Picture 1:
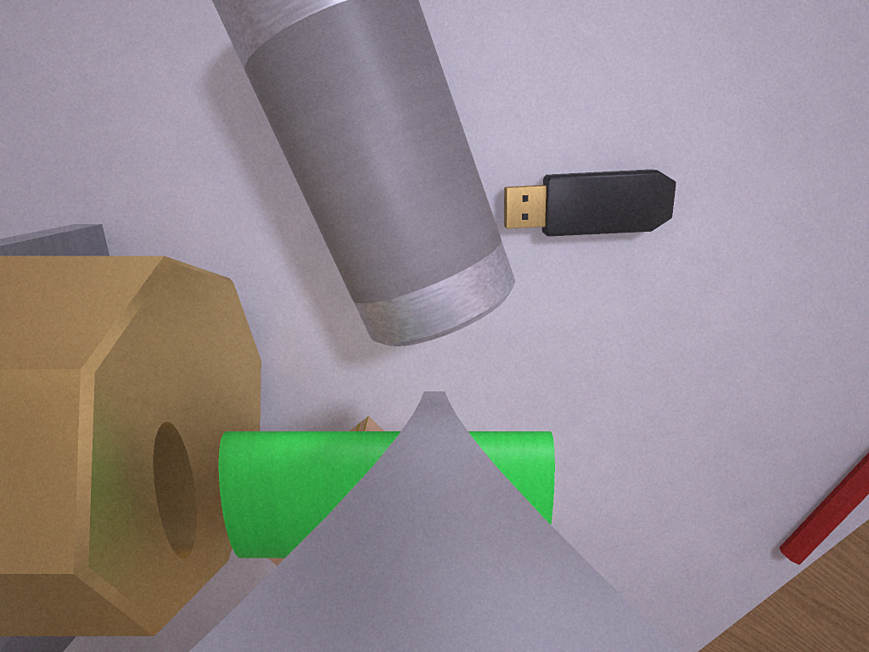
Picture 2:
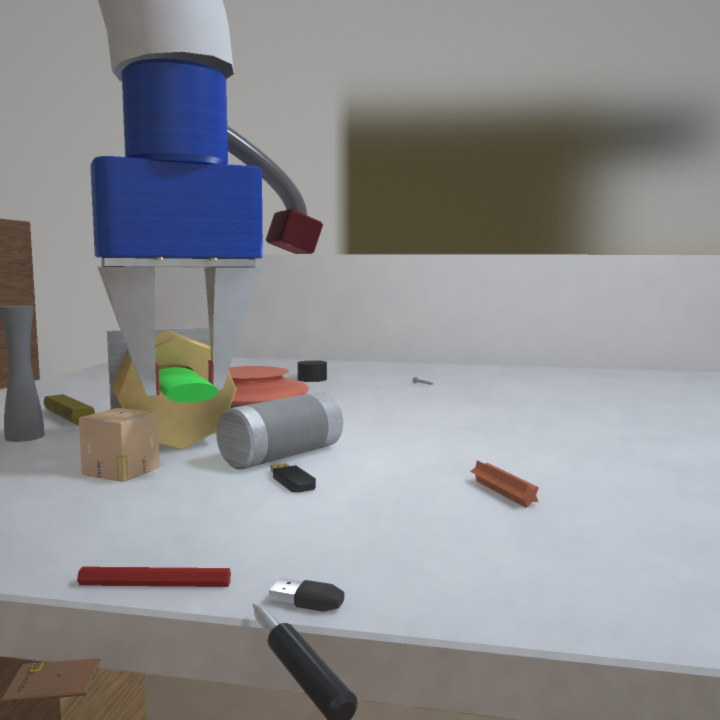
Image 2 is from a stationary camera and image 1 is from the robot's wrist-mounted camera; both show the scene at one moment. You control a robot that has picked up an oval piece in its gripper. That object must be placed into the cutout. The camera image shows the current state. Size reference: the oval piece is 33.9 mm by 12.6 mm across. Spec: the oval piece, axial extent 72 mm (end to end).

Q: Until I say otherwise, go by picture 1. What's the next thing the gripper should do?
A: Shift the oval piece 1 mm toward the top of the picture. Then push it straight in.
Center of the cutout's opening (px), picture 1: [176, 492]
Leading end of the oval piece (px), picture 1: [234, 496]
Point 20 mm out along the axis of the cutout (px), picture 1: [263, 492]
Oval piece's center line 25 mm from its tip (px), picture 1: [343, 496]
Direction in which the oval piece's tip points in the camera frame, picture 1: [-1.00, 0.00, 0.00]
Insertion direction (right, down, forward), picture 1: [-1.00, 0.00, 0.00]
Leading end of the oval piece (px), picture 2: [172, 375]
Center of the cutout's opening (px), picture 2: [170, 373]
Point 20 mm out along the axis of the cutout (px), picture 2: [175, 377]
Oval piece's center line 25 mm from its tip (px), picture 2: [178, 381]
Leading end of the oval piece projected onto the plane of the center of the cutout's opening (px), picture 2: [168, 373]
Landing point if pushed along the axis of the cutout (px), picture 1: [176, 496]
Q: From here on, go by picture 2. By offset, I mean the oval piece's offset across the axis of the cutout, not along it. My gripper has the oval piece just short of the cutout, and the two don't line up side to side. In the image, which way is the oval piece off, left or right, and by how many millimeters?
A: Left, 1 mm
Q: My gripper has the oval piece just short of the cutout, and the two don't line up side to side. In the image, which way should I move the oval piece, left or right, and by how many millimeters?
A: Right, 1 mm
